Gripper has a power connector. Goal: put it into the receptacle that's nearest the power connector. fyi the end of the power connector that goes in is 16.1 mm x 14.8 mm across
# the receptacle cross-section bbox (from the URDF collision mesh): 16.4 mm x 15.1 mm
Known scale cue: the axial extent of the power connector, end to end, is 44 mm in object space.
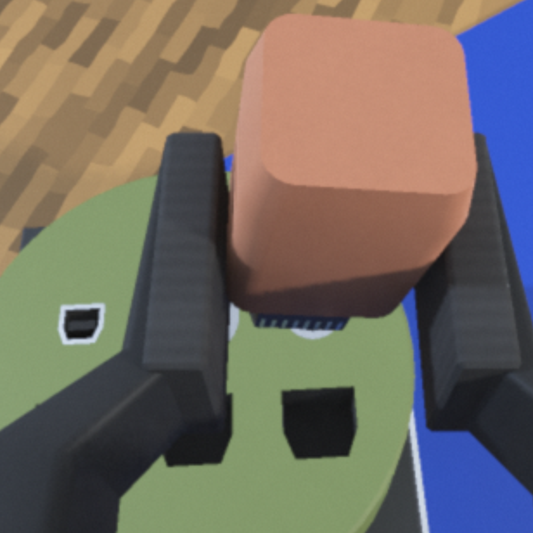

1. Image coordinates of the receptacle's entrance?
[319, 422]

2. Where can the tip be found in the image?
[298, 274]

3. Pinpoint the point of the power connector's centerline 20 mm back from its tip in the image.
[323, 212]

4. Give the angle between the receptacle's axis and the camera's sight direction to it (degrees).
16°

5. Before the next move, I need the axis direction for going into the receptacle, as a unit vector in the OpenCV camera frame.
[0.01, 0.57, 0.82]

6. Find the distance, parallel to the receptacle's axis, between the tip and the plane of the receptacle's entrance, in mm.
82.8 mm

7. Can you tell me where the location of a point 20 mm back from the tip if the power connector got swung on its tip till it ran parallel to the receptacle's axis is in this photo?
[296, 195]

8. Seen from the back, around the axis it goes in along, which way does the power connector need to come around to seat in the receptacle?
Counterclockwise

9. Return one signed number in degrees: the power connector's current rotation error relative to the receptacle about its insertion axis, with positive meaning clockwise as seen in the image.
3

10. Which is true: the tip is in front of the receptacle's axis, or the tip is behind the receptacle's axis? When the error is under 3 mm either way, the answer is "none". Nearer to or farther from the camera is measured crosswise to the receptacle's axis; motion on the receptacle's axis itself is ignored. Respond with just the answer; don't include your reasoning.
In front

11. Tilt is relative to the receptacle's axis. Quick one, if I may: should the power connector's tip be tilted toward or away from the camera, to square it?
Toward

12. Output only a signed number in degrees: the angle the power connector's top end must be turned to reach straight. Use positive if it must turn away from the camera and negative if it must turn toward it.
6

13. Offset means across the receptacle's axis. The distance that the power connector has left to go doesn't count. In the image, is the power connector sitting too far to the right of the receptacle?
No

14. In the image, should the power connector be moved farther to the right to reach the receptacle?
Yes

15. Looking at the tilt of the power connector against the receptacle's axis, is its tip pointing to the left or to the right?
Left

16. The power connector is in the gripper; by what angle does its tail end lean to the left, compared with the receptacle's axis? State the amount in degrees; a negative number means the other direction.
-9
